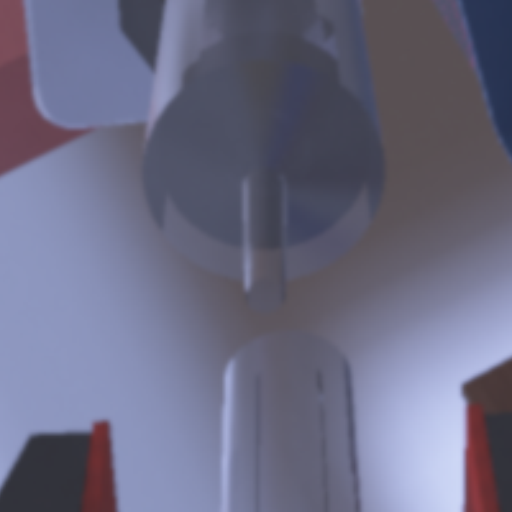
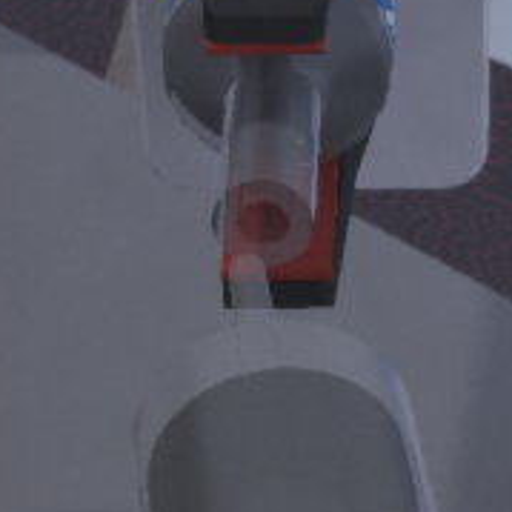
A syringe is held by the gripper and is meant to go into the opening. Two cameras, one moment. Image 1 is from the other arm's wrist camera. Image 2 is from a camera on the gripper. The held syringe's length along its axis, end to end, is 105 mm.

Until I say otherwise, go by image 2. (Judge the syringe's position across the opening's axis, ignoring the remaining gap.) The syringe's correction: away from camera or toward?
Away from the camera.
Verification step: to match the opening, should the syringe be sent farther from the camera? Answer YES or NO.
YES
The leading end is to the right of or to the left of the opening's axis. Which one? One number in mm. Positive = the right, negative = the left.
-1.1
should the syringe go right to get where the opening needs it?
yes
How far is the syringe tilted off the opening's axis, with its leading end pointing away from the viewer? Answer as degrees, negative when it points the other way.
1
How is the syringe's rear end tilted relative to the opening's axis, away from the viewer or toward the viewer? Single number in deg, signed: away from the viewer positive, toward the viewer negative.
-1
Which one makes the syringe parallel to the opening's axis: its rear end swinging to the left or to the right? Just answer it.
Left
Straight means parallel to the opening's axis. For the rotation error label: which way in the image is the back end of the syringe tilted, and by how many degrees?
Right, 8°
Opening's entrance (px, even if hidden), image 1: (288, 381)
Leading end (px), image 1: (265, 295)
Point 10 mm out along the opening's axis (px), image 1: (287, 300)
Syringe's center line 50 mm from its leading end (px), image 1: (263, 68)
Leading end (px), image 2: (246, 268)
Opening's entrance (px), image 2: (263, 223)
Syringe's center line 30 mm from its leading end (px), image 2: (281, 491)
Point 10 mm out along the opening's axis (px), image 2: (257, 287)
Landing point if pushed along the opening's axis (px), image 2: (252, 208)
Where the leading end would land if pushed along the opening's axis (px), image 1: (265, 372)
